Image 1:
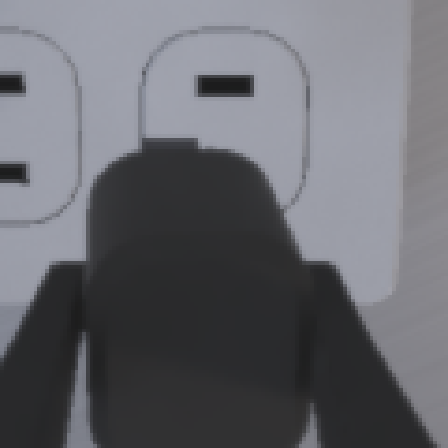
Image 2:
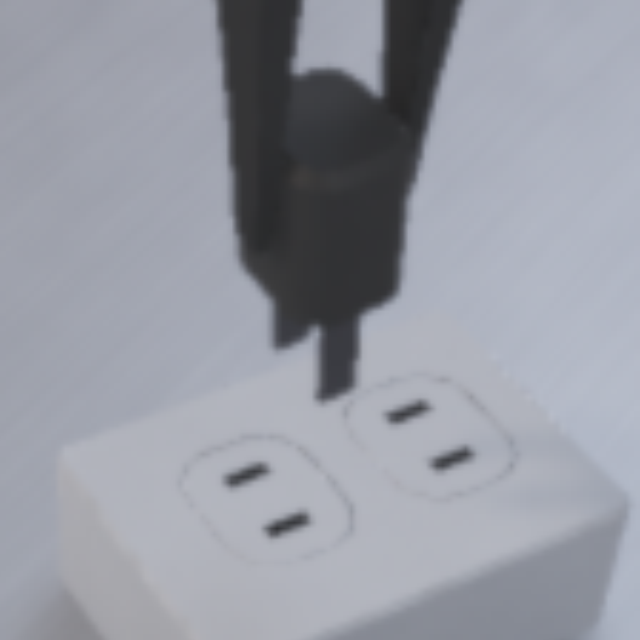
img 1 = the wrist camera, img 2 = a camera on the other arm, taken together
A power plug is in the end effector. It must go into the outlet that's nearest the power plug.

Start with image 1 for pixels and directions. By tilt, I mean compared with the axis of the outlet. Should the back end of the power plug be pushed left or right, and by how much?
Left, 4°

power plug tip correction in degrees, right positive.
4

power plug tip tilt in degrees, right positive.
-4

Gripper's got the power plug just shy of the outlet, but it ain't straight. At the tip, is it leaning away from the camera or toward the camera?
Away

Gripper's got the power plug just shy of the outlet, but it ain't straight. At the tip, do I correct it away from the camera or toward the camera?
Toward

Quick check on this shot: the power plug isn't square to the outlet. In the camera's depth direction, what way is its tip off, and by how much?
Away from the camera, 3°

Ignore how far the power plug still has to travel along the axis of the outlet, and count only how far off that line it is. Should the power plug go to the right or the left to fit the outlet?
It should go to the right.
